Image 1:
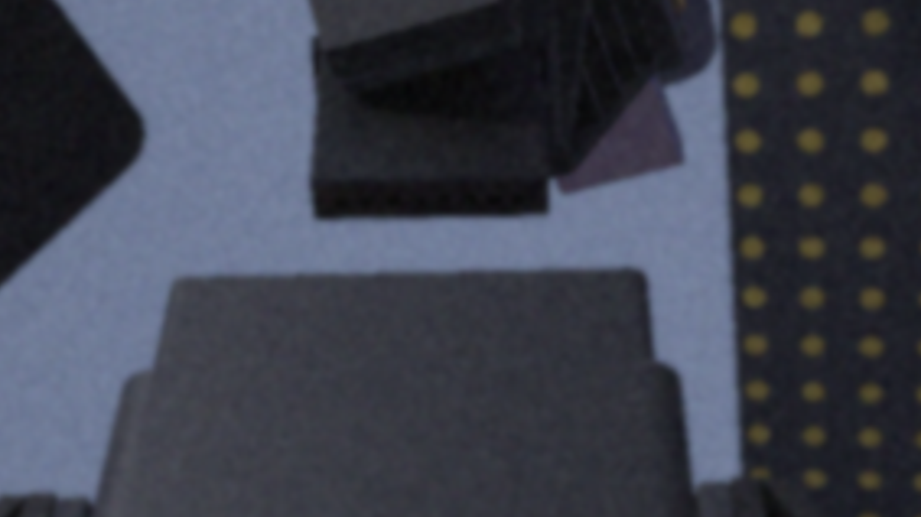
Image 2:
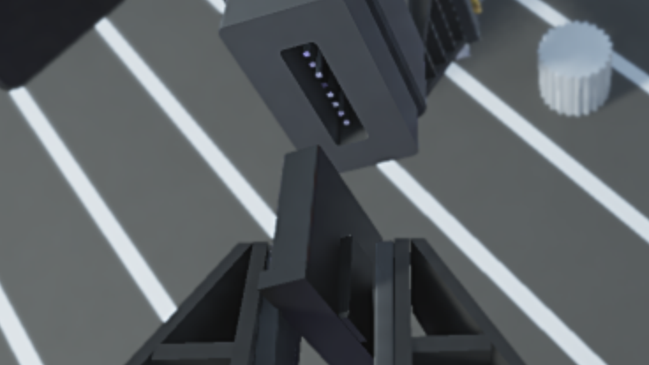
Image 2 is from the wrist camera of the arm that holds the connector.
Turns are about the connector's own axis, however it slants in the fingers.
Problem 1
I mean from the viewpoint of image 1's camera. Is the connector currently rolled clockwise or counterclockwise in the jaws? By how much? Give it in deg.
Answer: 20.3 deg clockwise
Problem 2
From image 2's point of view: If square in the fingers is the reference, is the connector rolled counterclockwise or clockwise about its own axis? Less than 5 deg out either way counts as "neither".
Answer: counterclockwise
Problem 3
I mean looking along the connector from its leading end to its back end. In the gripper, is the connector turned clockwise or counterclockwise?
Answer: clockwise
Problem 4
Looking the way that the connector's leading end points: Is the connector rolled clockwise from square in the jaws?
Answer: no
